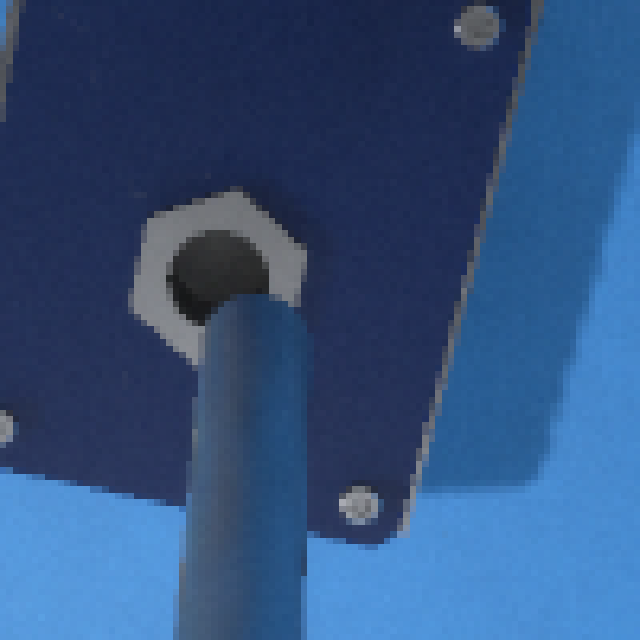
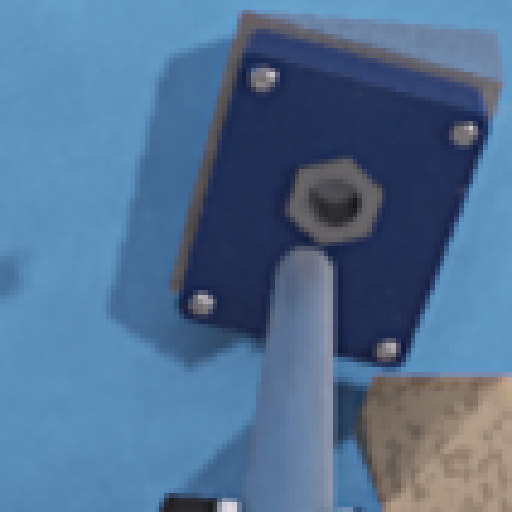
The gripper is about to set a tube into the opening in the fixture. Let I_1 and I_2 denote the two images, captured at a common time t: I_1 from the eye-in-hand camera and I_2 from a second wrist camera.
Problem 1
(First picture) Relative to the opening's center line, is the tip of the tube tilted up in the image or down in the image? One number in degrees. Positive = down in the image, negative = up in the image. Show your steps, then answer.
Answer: Tip at [256, 341]
30 mm back along its center line: [246, 499]
If it were straight, that would be at [249, 430]
The difference has a component of 71.0 px down in the image
At about 10.58 px/mm, that's 71.0 / 10.58 = 6.7 mm
Its rear end leans asin(6.7 / 30) = 13° that way, so its tip points up in the image
Answer: -13
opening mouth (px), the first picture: [218, 280]
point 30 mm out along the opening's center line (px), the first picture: [208, 351]
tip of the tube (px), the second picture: [305, 275]
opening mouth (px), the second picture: [334, 202]
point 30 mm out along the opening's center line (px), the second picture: [330, 271]
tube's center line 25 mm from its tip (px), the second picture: [301, 316]
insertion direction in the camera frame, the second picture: [0.01, -0.41, 0.91]
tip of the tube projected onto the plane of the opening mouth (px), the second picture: [311, 205]
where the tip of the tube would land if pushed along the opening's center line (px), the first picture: [260, 271]
